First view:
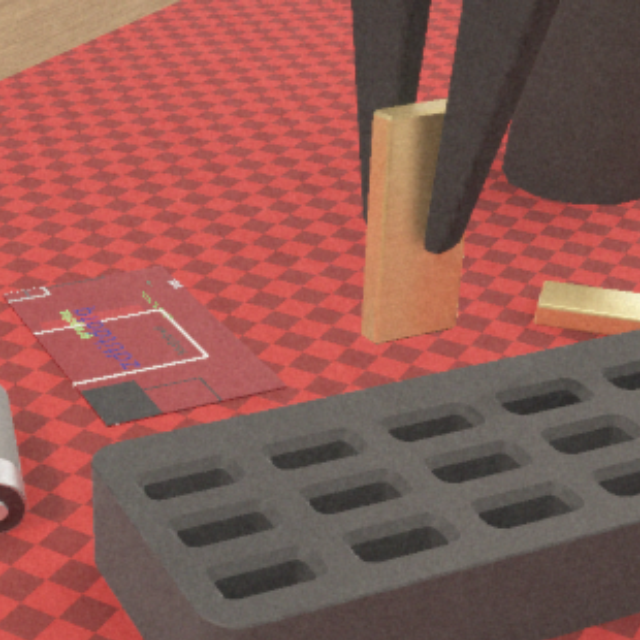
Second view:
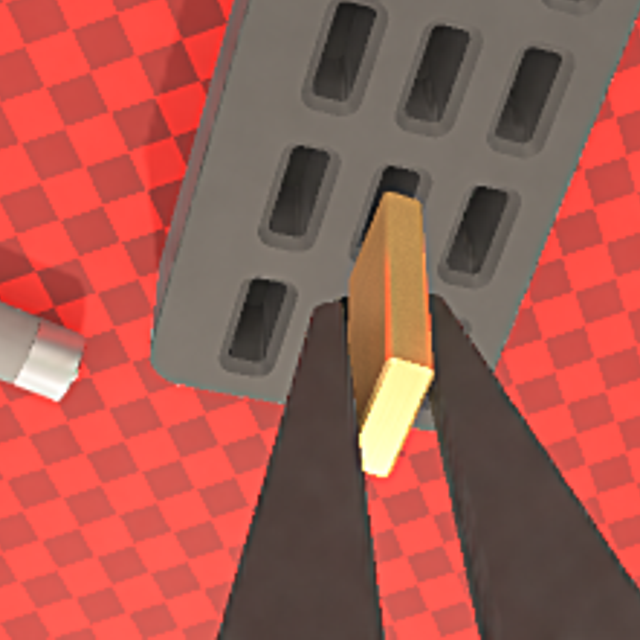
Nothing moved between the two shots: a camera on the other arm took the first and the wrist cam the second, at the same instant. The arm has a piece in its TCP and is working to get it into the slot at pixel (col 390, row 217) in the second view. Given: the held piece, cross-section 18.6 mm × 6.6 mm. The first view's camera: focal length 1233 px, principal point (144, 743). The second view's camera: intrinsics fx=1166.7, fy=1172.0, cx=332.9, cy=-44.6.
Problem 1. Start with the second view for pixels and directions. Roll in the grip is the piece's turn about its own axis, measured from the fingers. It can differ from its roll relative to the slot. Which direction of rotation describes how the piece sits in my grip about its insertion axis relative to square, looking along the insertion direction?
Clockwise
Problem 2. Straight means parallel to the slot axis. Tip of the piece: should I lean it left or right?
Left.
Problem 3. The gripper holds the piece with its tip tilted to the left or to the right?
The tip is tilted to the right.
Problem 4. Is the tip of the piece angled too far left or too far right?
Too far right
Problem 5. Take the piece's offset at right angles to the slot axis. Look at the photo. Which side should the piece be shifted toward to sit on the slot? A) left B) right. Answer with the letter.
B
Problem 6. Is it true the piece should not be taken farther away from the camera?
No
